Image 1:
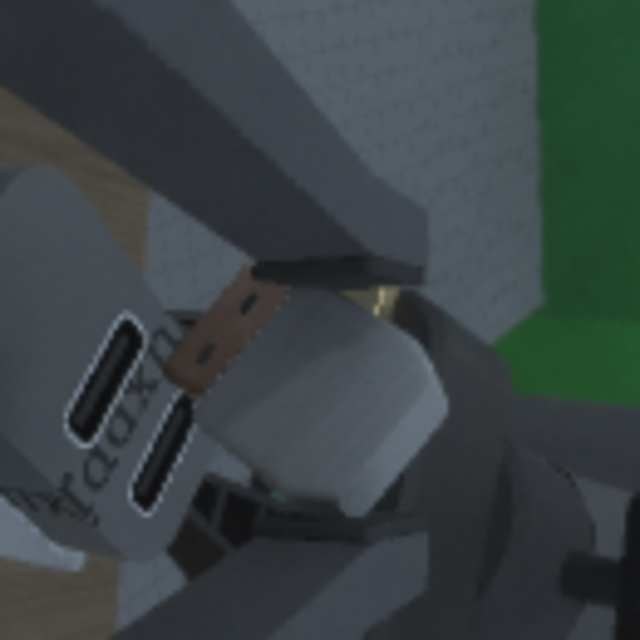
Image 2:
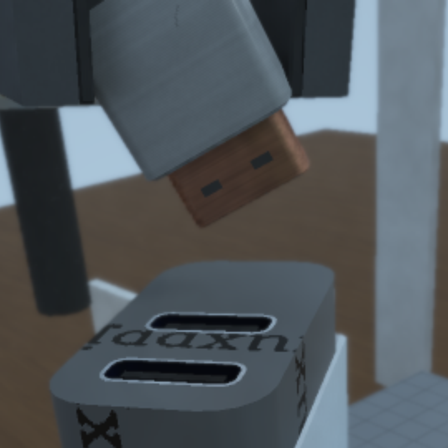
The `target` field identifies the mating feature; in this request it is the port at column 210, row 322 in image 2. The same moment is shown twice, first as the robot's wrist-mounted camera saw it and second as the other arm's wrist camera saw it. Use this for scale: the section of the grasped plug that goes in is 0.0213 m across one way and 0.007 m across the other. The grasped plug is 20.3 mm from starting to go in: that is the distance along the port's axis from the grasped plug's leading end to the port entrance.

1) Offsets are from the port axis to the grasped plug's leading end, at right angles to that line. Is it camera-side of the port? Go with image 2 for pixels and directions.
No.
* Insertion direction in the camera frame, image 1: [-0.86, -0.10, 0.50]
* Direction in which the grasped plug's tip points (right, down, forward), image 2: [0.50, 0.74, 0.46]
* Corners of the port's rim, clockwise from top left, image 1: (125, 310), (146, 339), (87, 450), (62, 423)
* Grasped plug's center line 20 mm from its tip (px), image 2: (190, 84)
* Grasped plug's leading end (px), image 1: (214, 323)
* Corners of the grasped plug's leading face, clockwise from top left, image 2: (201, 217), (310, 158), (309, 170), (196, 232)
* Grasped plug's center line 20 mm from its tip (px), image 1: (308, 391)
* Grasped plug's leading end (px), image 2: (253, 195)

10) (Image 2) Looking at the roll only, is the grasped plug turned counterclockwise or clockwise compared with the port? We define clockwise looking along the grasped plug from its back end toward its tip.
Counterclockwise

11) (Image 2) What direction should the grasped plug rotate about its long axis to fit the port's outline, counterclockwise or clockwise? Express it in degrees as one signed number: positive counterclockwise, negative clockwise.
-10

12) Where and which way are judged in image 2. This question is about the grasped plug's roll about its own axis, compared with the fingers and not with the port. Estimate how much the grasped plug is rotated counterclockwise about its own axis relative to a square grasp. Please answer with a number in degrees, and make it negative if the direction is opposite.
-28

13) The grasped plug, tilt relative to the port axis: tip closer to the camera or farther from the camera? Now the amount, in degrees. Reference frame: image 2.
1° farther
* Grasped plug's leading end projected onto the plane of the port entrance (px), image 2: (260, 310)

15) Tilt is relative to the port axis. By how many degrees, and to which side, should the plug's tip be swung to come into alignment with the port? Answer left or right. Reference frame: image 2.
25 degrees, left

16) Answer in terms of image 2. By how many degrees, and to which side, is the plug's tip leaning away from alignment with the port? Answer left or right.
25 degrees, right
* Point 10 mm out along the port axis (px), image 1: (157, 385)
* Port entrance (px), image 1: (106, 379)
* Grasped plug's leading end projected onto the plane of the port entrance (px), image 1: (106, 315)

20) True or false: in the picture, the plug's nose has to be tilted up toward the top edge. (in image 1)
False

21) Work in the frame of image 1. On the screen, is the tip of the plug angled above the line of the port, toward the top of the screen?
Yes

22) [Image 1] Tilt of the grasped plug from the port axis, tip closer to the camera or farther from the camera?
Farther

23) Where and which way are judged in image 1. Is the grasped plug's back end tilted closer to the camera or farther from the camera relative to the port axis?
Closer
